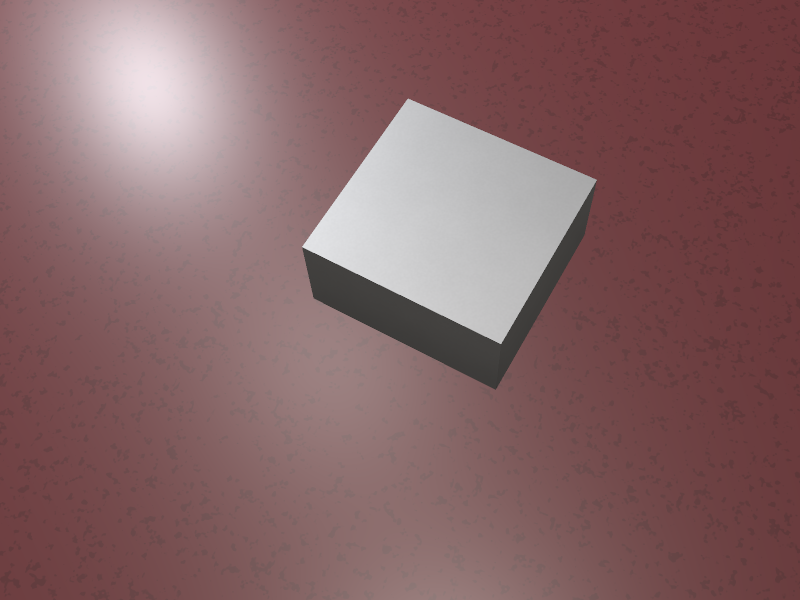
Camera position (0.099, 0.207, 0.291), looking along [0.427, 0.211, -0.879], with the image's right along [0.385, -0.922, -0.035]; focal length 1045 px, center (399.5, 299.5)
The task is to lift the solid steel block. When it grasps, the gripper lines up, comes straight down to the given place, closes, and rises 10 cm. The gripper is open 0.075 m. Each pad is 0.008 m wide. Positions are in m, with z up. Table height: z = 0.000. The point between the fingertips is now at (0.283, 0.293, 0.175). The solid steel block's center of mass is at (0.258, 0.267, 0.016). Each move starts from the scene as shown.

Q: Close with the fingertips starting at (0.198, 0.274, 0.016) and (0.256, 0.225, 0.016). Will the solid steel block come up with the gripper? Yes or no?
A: No

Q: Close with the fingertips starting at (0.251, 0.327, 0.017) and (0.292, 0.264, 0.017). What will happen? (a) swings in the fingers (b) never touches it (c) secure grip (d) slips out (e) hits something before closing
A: e

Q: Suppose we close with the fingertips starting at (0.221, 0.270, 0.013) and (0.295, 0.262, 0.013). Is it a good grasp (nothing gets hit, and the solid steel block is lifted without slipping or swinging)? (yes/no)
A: yes

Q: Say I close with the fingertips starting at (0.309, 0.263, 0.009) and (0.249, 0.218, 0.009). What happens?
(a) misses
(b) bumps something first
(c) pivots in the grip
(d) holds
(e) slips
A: e

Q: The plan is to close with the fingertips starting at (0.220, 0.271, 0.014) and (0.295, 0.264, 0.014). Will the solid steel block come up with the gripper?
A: Yes

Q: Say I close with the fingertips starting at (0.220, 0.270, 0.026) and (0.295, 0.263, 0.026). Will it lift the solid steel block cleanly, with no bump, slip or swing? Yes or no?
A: Yes
